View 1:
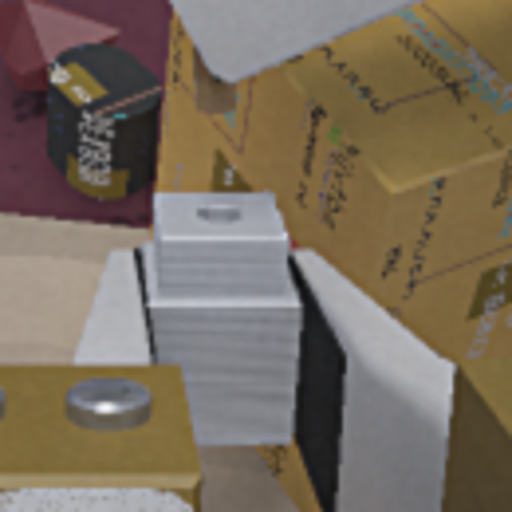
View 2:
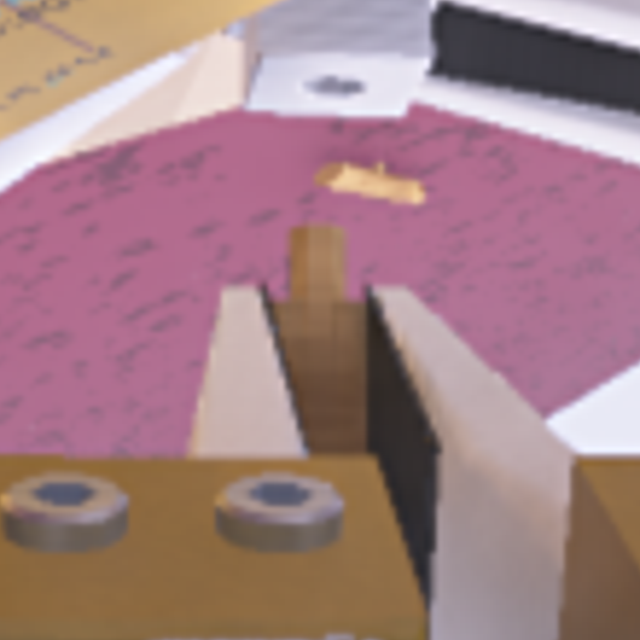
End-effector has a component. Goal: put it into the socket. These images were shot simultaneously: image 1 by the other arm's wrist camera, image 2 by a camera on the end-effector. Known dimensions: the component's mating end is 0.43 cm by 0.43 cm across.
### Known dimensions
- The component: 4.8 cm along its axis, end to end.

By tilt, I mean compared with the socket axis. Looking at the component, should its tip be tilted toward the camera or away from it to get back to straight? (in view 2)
away
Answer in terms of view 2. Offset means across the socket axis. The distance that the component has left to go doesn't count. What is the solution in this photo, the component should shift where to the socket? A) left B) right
B
